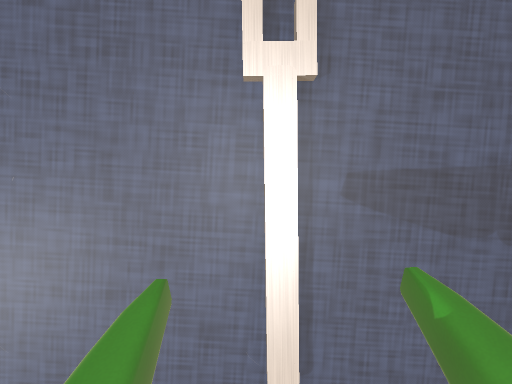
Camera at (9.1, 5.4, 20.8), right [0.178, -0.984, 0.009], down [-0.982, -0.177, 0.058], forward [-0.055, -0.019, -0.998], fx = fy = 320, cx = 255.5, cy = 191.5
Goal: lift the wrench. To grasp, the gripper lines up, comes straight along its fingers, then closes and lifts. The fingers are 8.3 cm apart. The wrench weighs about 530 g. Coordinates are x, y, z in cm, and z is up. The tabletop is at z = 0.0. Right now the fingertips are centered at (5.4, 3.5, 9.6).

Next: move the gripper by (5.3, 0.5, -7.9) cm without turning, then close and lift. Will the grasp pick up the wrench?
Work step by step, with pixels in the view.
Open fingertips: (210, 153) and (350, 147)
Their height above the table: 1.8 cm
Way in: clear.
Between the pads: nothing. They close 0.3 cm short of it.
Answer: No

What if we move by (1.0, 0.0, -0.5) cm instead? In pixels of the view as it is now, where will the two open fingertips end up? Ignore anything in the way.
(178, 257) and (401, 246)

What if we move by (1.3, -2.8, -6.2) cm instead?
(253, 235) and (404, 228)

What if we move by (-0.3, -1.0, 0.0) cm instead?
(195, 302) and (427, 291)

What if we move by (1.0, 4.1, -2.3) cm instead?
(91, 230) and (287, 221)

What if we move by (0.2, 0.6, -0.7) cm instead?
(160, 274) and (380, 264)

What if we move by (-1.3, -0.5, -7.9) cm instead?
(207, 264) and (344, 258)

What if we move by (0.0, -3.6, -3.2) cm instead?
(264, 277) and (444, 268)
